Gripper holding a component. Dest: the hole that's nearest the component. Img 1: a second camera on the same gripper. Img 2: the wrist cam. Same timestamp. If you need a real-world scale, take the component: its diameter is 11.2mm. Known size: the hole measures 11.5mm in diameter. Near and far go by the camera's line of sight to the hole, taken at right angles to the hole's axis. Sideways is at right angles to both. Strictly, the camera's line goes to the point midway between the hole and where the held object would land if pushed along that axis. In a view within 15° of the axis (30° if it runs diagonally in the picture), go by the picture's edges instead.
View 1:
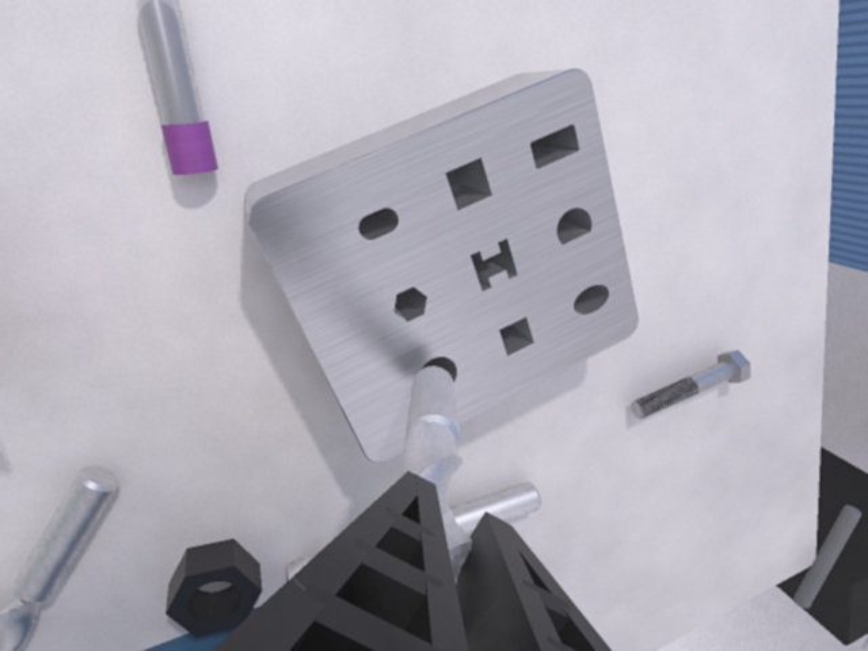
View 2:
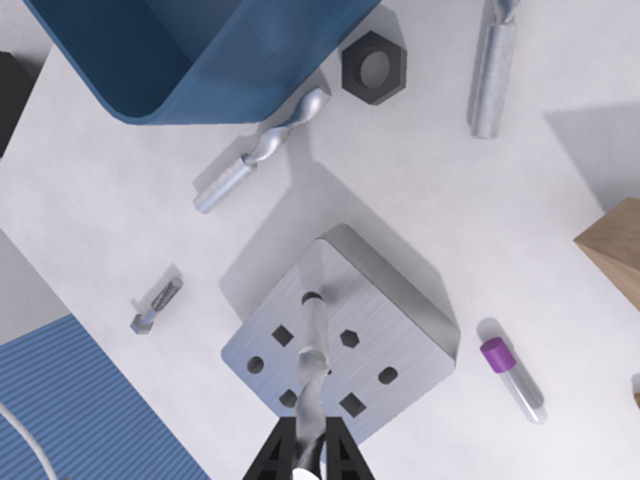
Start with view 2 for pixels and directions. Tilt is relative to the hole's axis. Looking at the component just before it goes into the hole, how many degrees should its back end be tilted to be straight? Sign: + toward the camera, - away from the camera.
-14.4°
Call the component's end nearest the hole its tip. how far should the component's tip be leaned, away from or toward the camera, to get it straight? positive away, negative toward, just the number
-14.4°
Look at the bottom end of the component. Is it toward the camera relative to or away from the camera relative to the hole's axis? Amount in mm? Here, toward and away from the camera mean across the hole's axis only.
Toward, 3.7 mm
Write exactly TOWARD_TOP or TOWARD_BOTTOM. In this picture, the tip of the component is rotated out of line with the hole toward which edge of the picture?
TOWARD_TOP
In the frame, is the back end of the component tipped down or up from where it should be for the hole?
down
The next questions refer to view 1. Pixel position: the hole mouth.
[438, 375]
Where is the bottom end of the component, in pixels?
[433, 385]
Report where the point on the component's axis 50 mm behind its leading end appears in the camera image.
[432, 456]
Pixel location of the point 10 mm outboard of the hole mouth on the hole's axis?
[450, 390]
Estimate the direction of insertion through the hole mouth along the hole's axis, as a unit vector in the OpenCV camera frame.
[-0.32, -0.34, 0.88]
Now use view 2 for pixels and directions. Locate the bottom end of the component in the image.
[314, 308]
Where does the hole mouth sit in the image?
[312, 303]
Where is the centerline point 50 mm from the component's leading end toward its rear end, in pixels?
[312, 372]
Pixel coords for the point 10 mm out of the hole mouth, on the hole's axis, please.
[304, 311]
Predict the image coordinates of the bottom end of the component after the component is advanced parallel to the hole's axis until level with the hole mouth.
[321, 301]
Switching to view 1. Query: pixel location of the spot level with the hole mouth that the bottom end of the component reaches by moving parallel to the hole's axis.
[424, 373]
